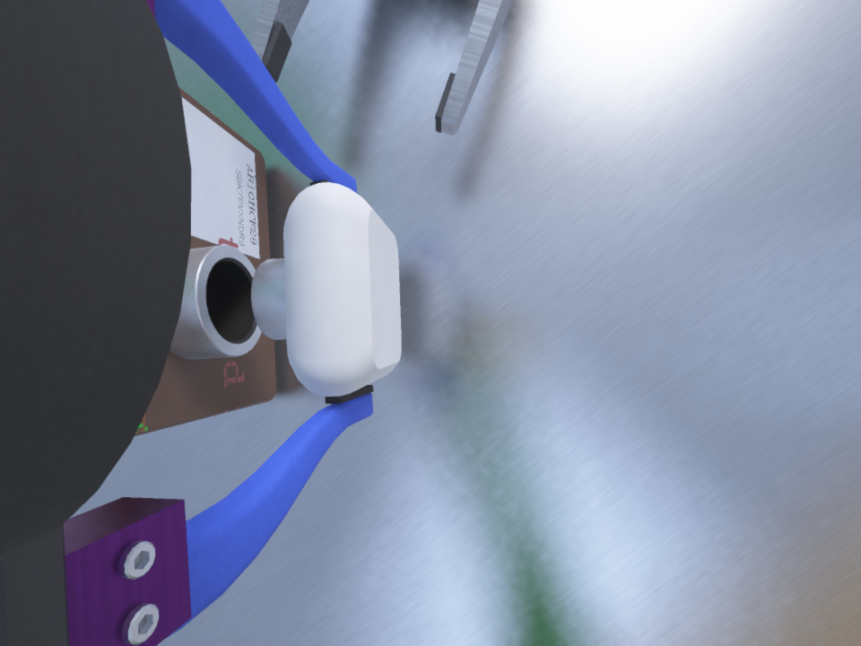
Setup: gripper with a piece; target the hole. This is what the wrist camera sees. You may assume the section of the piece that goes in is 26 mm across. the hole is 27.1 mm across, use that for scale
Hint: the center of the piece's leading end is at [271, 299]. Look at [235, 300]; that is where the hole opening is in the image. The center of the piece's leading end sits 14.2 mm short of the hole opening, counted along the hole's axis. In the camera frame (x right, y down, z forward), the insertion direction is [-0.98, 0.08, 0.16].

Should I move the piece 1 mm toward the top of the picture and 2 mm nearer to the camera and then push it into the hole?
Not yet. That move goes the wrong way. Tilt the piece's rear end 2.5° toward the top of the picture and 2.8° nearer to the camera, pivoting on its leading end. Shift the piece 1 mm toward the top of the picture and 2 mm further from the camera. Then push it straight in.
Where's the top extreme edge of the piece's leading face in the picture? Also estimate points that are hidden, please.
[267, 261]
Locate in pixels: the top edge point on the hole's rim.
[229, 260]
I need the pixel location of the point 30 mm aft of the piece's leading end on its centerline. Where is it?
[361, 295]
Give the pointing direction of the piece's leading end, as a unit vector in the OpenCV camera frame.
[-0.99, 0.04, 0.10]
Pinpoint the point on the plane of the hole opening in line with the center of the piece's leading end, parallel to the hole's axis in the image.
[231, 303]
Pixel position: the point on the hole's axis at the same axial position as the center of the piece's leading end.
[274, 297]
